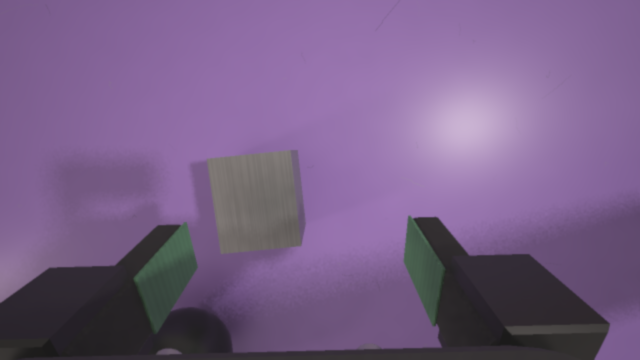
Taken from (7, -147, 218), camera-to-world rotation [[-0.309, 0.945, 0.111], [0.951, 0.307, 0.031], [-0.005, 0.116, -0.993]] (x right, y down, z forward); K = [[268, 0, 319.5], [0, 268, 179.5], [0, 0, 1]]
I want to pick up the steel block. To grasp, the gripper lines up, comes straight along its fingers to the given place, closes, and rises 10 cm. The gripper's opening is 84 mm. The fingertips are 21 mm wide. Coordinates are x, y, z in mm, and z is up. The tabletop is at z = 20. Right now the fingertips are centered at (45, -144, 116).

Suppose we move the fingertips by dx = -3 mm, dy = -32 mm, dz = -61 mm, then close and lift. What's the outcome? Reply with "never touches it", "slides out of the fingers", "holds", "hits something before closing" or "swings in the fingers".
holds
